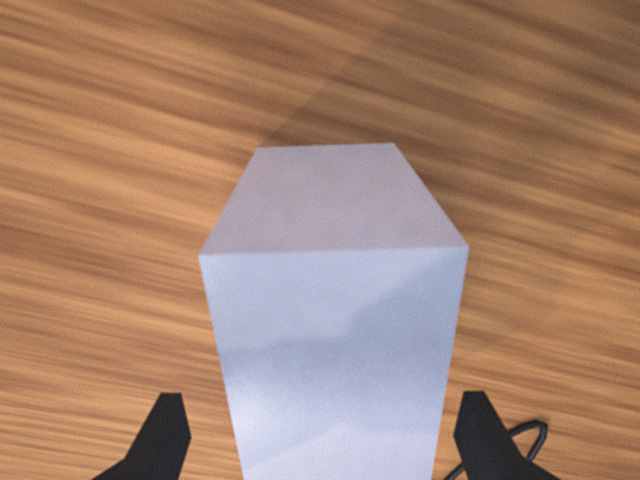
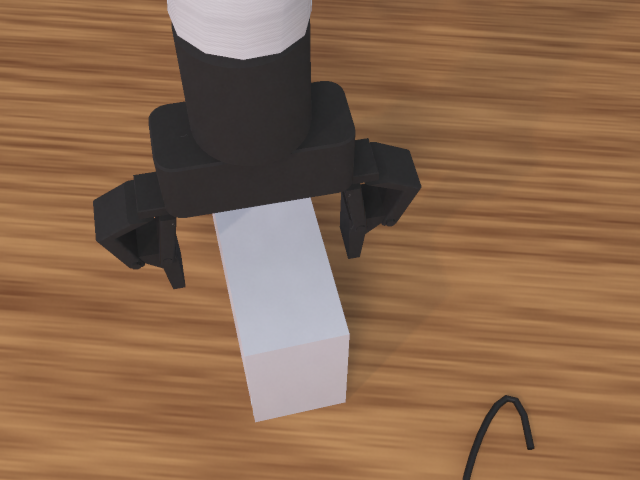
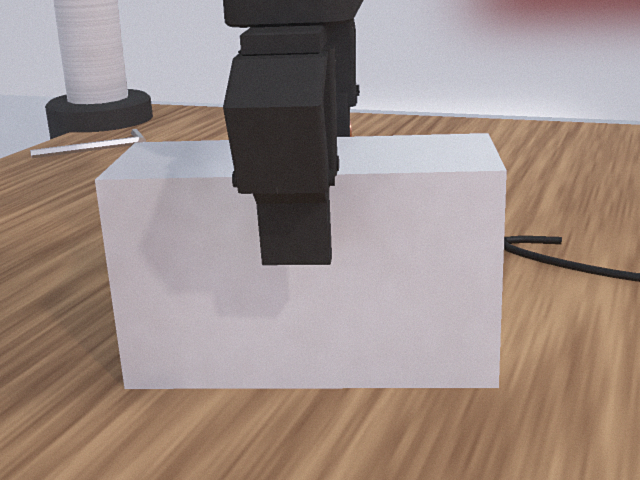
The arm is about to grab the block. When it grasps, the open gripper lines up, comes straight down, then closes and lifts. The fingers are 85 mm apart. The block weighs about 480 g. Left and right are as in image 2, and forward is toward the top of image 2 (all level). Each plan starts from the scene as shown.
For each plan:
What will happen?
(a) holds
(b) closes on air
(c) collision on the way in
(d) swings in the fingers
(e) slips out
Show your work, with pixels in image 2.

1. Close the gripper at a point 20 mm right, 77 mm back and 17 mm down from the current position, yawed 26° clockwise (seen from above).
Open fingertips: (218, 387) and (385, 427)
Their height above the table: 43 mm
Way in: clear.
The fingers overlap it by 37 mm from their tips.
They meet a corner or a slope.
That's too steep for friction to hold.
Answer: e

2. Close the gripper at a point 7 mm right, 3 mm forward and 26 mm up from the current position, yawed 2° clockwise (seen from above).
Open fingertips: (190, 235) and (358, 211)
Their height above the table: 85 mm
Way in: clear.
Between the pads: nothing. They close 6 mm short of it.
Answer: b

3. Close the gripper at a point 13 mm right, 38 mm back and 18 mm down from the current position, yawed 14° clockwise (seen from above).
Open fingertips: (206, 332) and (370, 340)
Their height above the table: 41 mm
Way in: clear.
The fingers overlap it by 38 mm from their tips.
Width at the pads: 59 mm
Once gripped, the pads press on it about 15° from head-on.
Weight: about 480 g
Center of mass: (272, 270), 43 mm horizontally from the middle of where it's gripped
That's more twist than the pads can resist.
Answer: d

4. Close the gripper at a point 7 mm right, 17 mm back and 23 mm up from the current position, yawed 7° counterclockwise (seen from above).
Open fingertips: (189, 284) and (355, 238)
Their height above the table: 83 mm
Way in: clear.
Between the pads: nothing. They close 3 mm short of it.
Answer: b

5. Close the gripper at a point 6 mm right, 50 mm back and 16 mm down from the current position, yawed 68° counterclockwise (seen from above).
Open fingertips: (256, 435) and (291, 285)
Their height above the table: 43 mm
Way in: a finger hits the block at (312, 241).
Answer: c

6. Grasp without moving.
Open fingertips: (183, 270) and (343, 242)
Their height above the table: 59 mm
Way in: clear.
The fingers overlap it by 20 mm from their tips.
Width at the pads: 49 mm
Once gripped, the pads press on it head-on.
Weight: about 480 g
Center of mass: (272, 270), 3 mm horizontally from the middle of where it's gripped
The pads can hold that.
Answer: a
